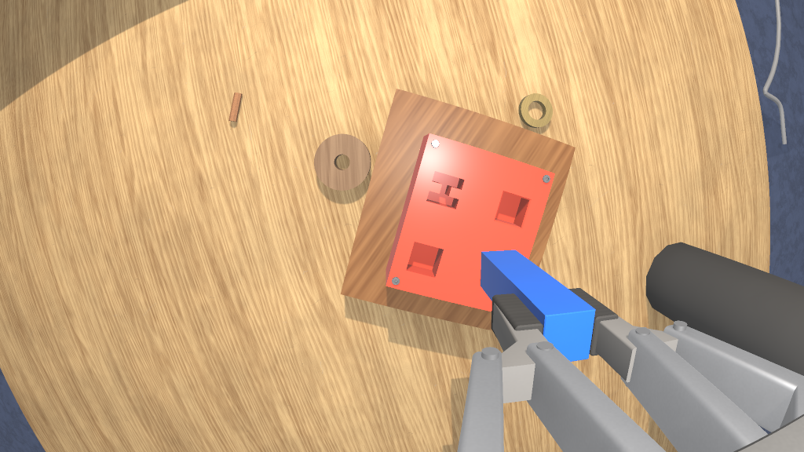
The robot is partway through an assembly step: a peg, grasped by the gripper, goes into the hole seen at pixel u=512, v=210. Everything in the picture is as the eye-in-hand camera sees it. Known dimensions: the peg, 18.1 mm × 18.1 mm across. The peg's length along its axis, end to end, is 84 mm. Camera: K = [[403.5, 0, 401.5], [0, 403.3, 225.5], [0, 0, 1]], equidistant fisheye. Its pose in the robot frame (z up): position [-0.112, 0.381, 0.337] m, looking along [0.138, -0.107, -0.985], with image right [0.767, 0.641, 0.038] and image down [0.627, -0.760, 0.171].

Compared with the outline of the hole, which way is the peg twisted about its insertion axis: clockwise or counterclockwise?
It's twisted counterclockwise.
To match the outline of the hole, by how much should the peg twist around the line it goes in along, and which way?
Clockwise, 17°.
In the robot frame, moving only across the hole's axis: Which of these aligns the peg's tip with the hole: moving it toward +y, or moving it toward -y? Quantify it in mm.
34.3 mm +y
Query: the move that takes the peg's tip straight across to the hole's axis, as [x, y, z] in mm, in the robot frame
[9.8, 34.3, 0.0]
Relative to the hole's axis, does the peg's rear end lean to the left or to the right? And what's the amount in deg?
1 degree right
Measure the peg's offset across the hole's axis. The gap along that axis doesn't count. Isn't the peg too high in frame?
No
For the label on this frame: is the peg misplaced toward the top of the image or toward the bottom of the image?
Bottom
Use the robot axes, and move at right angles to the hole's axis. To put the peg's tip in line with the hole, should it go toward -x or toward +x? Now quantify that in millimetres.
9.8 mm +x
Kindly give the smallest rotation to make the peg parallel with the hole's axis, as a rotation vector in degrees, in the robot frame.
[0, -1, 0]
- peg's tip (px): [497, 267]
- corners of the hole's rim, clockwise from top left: [503, 192], [529, 200], [521, 227], [495, 220]
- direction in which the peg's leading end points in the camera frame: [-0.05, -0.17, 0.98]
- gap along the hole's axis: 70.8 mm
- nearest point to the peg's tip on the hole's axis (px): [553, 228]
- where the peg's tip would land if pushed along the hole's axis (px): [470, 239]
